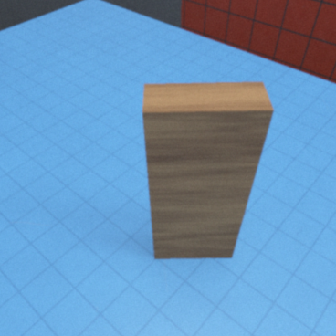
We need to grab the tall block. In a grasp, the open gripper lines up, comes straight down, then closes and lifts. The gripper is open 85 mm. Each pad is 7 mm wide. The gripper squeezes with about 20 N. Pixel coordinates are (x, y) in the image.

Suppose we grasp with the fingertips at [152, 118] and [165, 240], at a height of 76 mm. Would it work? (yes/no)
yes
